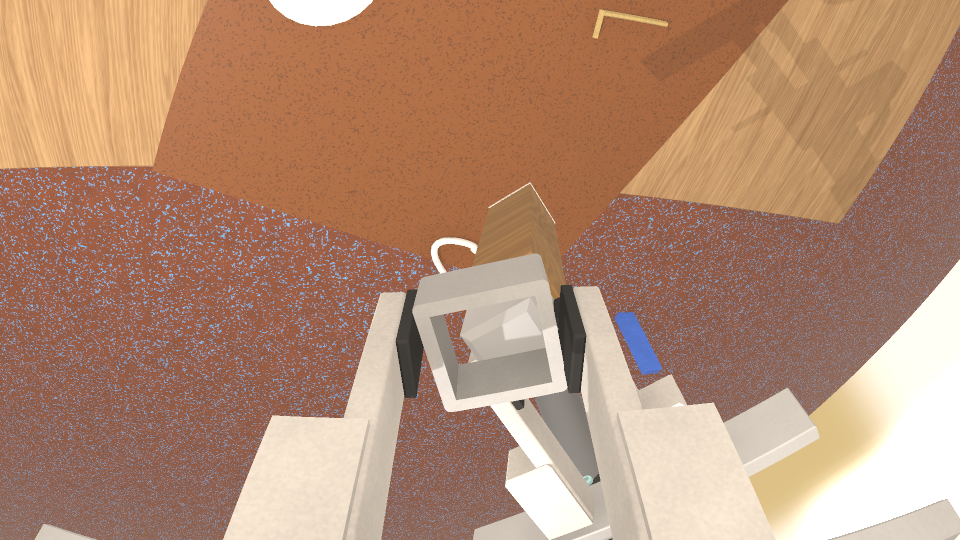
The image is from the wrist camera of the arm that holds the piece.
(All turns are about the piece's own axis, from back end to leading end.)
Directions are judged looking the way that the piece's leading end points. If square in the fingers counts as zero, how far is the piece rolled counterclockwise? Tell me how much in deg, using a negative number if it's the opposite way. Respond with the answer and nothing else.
11.0
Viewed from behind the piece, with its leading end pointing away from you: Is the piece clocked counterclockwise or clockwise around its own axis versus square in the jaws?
counterclockwise
